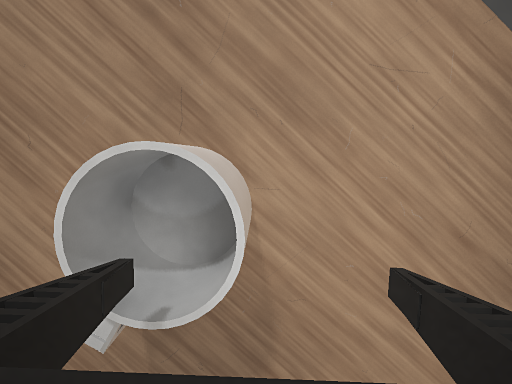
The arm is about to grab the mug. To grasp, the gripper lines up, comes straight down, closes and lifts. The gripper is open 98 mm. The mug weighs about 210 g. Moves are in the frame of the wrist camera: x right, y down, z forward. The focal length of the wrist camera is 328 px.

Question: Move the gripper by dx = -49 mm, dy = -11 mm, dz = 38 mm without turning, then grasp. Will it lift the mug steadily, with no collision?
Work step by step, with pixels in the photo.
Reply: Open fingertips: (64, 233) and (258, 239)
Their height above the table: 56 mm
Way in: clear.
The fingers overlap it by 23 mm from their tips.
Width at the pads: 82 mm
Once gripped, the pads press on it about 5° from head-on.
Weight: about 210 g
Center of mass: (172, 226), 5 mm horizontally from the middle of where it's gripped
The pads can hold that.
Answer: Yes

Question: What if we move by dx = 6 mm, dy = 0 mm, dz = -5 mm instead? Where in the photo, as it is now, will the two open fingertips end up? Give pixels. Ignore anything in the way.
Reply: (145, 276) and (411, 285)

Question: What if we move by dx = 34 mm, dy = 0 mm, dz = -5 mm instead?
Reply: (221, 275) and (487, 285)

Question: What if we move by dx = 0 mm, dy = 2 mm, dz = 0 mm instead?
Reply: (134, 278) and (388, 287)

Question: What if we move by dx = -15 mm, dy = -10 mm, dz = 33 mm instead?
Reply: (128, 234) and (330, 241)
